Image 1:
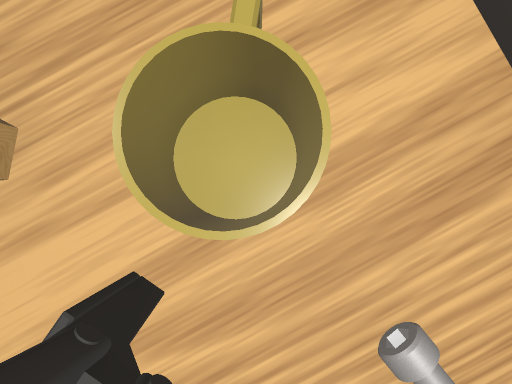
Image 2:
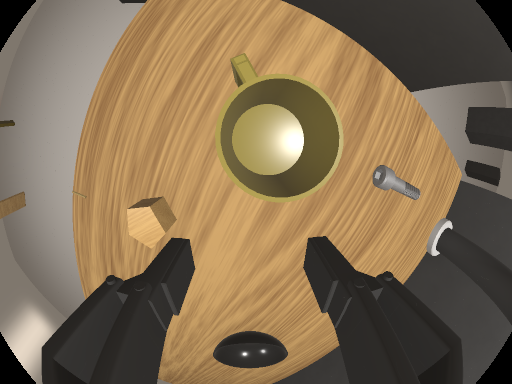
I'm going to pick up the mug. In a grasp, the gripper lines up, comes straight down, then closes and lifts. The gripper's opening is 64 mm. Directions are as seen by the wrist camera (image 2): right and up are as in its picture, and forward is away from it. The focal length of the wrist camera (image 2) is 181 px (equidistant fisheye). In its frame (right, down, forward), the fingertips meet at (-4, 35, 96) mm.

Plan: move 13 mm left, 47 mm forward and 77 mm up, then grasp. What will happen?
It's held firmly, and lifts cleanly.
